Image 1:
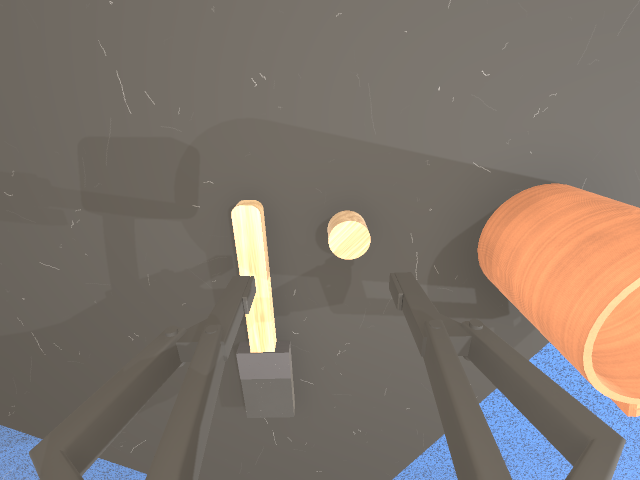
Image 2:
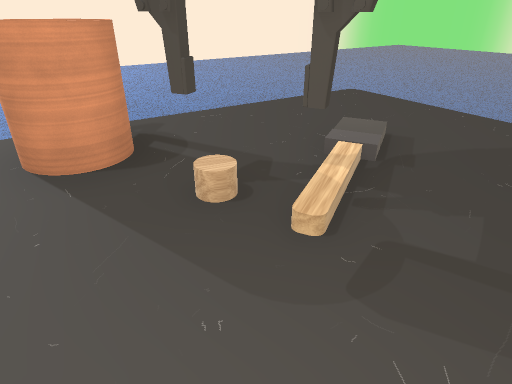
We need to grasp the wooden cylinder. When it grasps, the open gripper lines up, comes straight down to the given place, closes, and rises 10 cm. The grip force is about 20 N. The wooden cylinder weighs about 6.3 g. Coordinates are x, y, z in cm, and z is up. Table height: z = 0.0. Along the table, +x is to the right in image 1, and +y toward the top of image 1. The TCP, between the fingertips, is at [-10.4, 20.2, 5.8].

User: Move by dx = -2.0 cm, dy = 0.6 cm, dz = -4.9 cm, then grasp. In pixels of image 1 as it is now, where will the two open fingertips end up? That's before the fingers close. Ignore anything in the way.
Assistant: [237, 235] and [343, 233]

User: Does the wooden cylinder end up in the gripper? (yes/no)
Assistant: no

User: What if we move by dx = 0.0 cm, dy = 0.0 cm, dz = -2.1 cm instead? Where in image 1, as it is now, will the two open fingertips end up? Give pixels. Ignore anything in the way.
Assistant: [262, 264] and [381, 261]

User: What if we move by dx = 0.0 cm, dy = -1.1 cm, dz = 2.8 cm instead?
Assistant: [245, 338] and [400, 334]

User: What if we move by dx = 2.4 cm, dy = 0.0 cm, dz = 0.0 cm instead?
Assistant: [302, 283] and [436, 280]

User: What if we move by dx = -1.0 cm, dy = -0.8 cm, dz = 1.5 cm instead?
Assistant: [230, 315] and [373, 311]

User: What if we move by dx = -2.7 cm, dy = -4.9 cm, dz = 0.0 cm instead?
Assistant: [214, 358] and [333, 355]

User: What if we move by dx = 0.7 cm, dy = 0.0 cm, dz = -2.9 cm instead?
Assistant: [275, 258] and [390, 255]

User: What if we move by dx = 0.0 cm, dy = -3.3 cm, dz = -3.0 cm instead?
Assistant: [268, 303] and [374, 300]

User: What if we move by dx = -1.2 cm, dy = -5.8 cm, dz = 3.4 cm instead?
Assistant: [228, 425] and [369, 422]
